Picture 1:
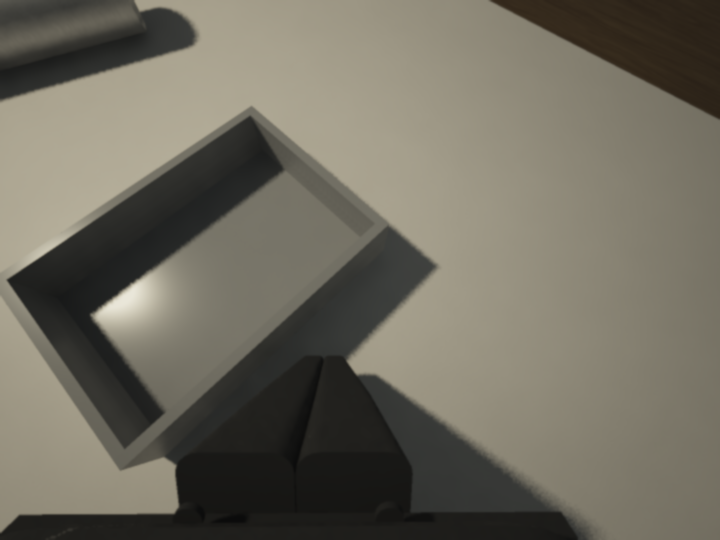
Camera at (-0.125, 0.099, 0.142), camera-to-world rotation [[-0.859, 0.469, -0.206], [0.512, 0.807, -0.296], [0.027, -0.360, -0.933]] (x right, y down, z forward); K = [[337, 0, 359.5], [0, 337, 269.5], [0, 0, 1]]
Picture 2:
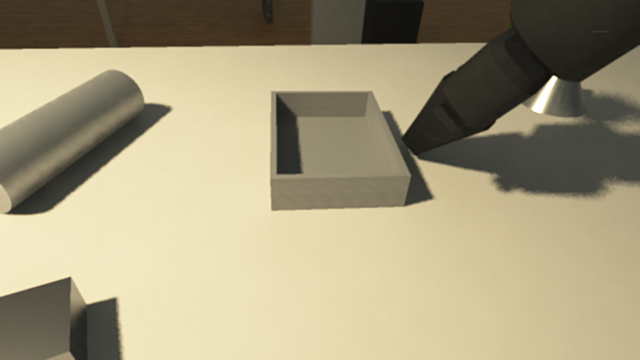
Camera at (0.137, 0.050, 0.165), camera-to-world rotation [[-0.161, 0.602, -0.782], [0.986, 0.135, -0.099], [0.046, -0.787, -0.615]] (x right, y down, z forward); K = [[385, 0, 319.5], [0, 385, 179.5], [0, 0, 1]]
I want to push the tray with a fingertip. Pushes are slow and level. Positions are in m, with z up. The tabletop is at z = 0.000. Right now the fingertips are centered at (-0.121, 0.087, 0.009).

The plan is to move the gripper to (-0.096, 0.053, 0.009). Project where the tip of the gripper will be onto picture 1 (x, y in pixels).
(227, 332)

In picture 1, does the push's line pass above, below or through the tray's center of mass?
Below it

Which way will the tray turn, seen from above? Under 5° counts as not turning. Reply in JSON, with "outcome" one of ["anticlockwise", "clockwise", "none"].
{"outcome": "clockwise"}

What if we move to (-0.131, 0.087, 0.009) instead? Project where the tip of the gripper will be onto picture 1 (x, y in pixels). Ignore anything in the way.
(348, 360)

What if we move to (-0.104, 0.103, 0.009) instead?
(305, 443)
